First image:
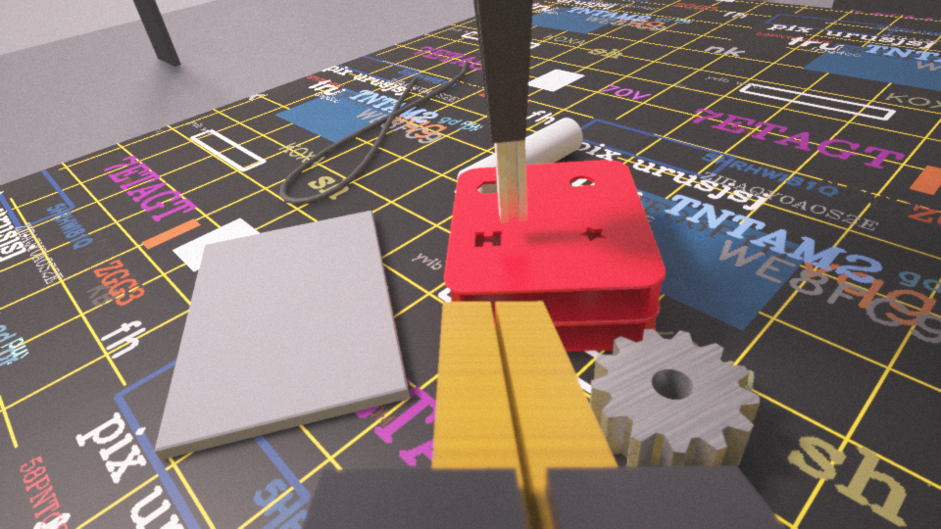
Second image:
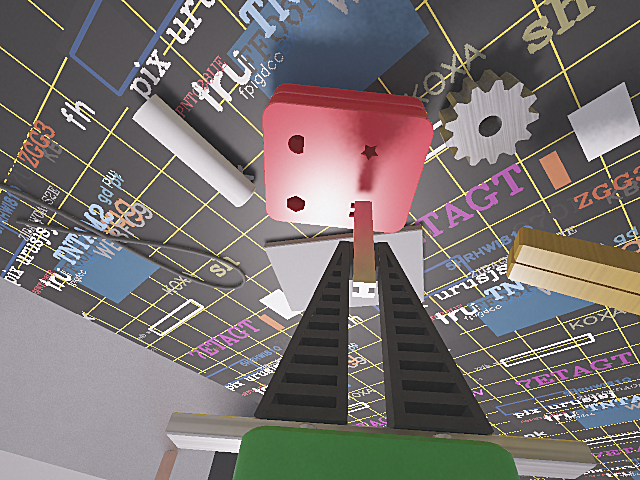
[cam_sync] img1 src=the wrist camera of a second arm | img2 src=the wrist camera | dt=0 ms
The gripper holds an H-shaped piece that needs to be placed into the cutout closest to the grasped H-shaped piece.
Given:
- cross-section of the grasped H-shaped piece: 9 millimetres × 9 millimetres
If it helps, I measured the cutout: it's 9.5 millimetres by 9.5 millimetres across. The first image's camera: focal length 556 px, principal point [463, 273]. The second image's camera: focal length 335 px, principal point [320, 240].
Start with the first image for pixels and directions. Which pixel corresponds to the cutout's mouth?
[488, 238]
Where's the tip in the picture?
[512, 215]
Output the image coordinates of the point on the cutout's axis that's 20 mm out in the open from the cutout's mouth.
[484, 189]
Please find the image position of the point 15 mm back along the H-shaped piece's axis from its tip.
[511, 176]
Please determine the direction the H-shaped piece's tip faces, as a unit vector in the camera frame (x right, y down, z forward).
[0.09, 0.79, 0.61]
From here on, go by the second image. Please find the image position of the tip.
[362, 207]
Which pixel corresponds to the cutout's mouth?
[358, 210]
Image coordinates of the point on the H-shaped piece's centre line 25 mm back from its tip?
[363, 237]
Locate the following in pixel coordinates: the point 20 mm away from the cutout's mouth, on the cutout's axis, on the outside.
[359, 232]
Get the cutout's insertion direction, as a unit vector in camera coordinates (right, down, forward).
[0.07, -0.66, 0.75]
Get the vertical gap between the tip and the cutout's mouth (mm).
10
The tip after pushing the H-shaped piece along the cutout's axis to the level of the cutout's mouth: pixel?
[362, 197]
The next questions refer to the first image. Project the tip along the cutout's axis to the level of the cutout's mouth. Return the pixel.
[514, 238]
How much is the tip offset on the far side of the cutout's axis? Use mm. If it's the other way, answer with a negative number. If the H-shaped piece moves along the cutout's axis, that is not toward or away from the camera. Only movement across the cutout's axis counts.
-1
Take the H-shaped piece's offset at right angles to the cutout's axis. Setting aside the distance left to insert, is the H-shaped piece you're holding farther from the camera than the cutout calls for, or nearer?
Nearer
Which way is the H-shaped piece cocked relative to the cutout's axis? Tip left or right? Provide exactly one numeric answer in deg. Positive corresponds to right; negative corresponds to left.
0
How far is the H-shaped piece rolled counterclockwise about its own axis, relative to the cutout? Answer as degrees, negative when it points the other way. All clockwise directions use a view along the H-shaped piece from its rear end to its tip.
+6
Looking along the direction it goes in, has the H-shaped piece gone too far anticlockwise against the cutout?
Yes
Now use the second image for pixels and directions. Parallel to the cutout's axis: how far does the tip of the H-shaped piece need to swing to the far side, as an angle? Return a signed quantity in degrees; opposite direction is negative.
0
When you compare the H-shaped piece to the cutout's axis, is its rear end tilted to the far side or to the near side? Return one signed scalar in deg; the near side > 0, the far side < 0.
0
